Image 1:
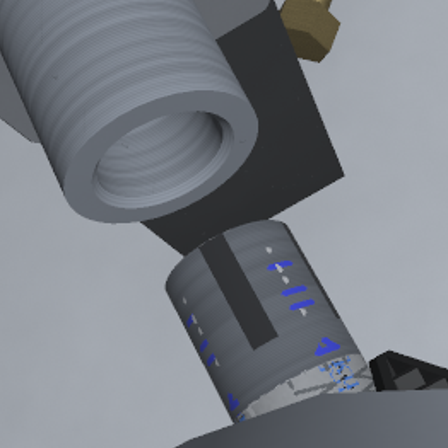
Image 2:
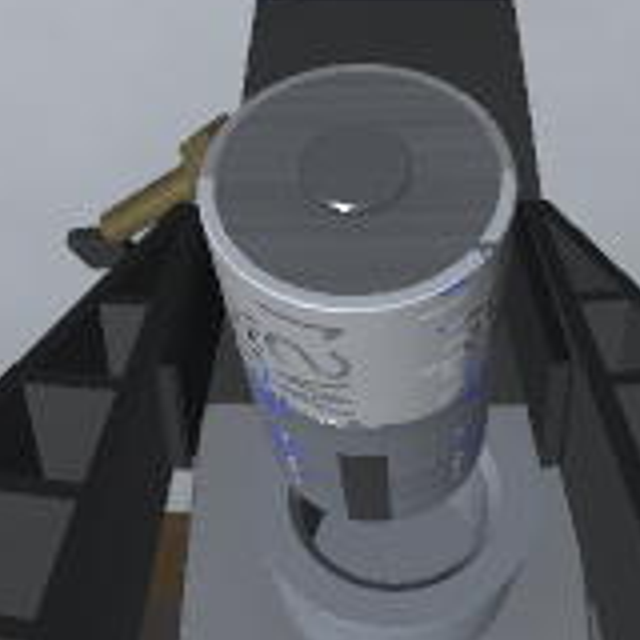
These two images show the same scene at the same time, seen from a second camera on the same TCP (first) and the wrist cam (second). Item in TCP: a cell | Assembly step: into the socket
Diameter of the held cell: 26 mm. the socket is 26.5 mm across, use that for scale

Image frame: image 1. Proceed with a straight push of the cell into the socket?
No. Move the cell 2 mm left and 1 mm toward the camera. Then push it straight in.
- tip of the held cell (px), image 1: (227, 259)
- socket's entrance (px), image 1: (165, 163)
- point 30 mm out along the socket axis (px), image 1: (228, 291)
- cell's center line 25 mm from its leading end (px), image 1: (289, 373)
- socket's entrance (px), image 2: (394, 493)
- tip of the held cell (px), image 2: (376, 424)
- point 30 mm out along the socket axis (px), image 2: (396, 412)
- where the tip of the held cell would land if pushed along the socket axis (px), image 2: (378, 487)
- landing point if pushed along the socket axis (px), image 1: (177, 159)
